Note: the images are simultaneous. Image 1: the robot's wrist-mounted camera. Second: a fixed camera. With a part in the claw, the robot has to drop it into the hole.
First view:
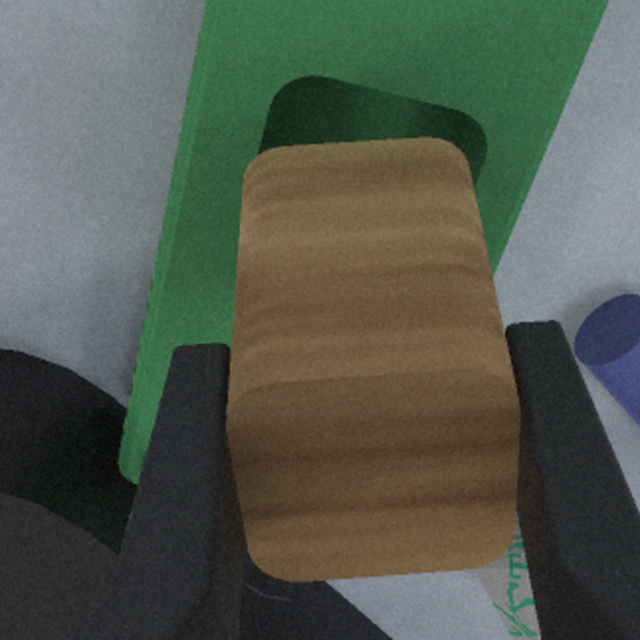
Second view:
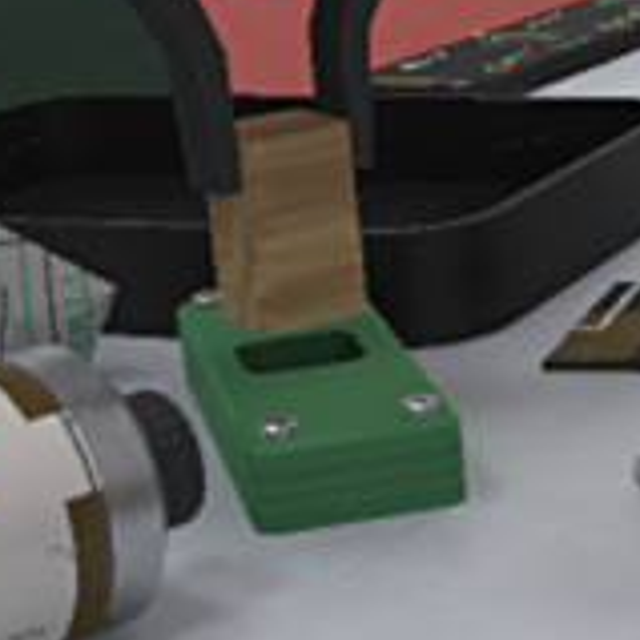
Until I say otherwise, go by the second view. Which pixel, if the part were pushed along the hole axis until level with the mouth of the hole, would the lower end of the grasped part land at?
[298, 350]
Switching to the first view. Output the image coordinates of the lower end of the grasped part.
[361, 240]
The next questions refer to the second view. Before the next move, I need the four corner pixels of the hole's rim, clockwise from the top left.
[230, 345], [348, 328], [371, 358], [247, 376]
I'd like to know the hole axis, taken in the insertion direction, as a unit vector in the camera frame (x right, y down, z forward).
[0.07, 0.95, 0.29]
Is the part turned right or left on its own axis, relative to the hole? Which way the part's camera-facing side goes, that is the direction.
right
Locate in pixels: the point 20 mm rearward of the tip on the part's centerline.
[281, 194]
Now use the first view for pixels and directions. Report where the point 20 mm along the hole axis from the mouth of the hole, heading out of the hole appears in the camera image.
[371, 318]
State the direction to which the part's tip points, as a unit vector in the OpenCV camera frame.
[-0.07, -0.67, 0.74]
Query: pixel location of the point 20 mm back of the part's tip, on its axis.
[371, 381]
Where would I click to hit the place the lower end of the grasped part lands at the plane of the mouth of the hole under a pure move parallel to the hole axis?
[358, 202]
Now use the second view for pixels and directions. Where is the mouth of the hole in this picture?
[299, 351]
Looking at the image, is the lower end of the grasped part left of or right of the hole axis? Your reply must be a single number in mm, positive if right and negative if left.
-0.2
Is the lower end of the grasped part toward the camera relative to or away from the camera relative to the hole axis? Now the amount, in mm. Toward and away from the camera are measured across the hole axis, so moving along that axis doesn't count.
away, 1.2 mm
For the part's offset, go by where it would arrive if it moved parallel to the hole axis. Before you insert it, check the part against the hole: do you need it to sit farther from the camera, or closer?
Closer
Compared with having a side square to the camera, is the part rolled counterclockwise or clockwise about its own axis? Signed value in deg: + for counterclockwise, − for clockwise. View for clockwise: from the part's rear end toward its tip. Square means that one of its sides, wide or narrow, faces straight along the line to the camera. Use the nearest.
+26.6
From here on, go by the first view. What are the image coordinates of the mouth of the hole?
[361, 191]
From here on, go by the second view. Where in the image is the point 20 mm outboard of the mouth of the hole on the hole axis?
[286, 235]
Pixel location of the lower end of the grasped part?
[294, 311]
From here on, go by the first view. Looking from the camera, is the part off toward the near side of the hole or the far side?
Far side
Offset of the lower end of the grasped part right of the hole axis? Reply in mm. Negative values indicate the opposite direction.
-0.4
